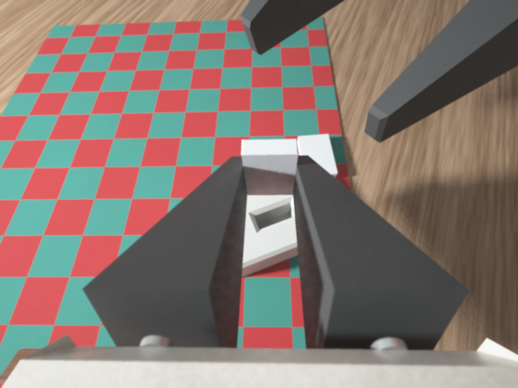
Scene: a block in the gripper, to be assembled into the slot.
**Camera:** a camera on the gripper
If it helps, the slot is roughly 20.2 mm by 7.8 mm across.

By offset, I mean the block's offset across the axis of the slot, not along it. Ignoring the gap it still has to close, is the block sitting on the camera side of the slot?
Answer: No
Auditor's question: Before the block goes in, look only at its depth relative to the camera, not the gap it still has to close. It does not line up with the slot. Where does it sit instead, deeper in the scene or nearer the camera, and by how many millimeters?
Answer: Deeper in the scene, 1.4 mm
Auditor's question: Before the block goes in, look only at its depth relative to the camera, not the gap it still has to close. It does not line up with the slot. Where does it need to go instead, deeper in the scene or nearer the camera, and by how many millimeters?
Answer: Nearer the camera, 1.4 mm
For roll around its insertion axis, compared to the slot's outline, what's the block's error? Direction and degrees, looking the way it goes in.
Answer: Clockwise 22°
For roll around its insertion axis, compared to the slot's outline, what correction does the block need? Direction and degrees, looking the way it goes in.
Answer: Counterclockwise 22°
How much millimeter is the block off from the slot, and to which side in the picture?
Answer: 2.6 mm to the left
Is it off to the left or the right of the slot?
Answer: left
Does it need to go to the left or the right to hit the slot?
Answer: right
